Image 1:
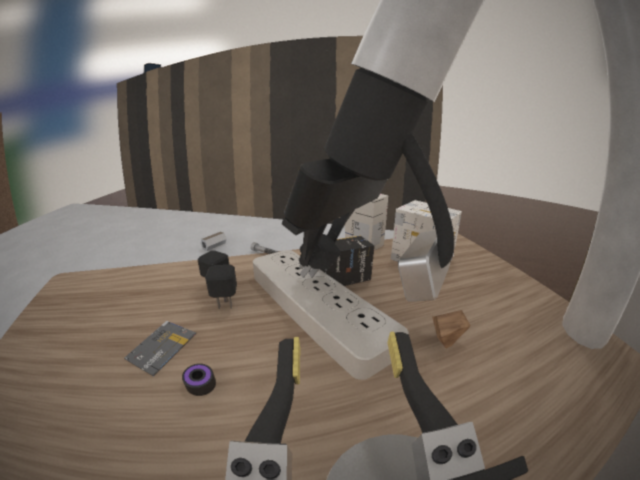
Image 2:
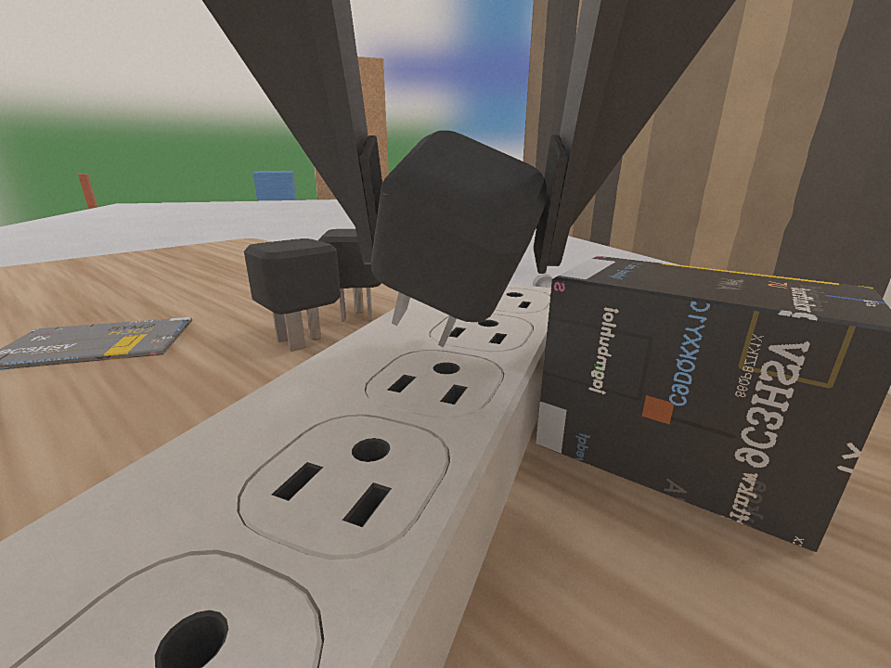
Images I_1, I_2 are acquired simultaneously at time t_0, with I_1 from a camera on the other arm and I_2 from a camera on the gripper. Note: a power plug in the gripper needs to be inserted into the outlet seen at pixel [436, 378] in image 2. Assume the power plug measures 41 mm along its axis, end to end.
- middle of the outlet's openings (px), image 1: (318, 284)
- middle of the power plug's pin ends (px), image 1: (303, 271)
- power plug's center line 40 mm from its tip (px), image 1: (326, 243)
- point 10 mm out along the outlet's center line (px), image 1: (318, 275)
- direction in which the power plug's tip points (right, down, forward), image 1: [-0.56, 0.73, 0.39]
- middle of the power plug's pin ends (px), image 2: (429, 314)
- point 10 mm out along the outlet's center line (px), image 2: (436, 338)
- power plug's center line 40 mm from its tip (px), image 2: (473, 181)
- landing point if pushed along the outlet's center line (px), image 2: (429, 349)
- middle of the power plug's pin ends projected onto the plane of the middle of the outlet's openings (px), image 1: (303, 280)

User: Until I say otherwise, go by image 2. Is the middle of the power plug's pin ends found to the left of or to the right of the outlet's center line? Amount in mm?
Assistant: left, 1.6 mm

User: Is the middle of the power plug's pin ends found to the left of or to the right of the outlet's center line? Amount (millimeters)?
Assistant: left, 1.6 mm

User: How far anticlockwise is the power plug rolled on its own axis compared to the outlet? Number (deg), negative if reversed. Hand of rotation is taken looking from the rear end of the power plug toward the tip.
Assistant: 5

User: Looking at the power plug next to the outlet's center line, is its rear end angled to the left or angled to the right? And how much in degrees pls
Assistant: right, 13 degrees

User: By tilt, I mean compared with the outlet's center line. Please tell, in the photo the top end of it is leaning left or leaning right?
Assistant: right

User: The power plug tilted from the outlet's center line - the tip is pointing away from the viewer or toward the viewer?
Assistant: away

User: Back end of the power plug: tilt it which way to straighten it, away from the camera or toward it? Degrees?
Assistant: Away from the camera, 32°

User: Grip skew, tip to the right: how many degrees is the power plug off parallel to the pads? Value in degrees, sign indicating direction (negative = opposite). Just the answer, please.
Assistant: -15

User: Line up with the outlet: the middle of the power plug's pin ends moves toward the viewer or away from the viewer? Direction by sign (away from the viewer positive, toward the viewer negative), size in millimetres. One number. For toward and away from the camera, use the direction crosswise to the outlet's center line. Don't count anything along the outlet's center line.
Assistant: -17.1
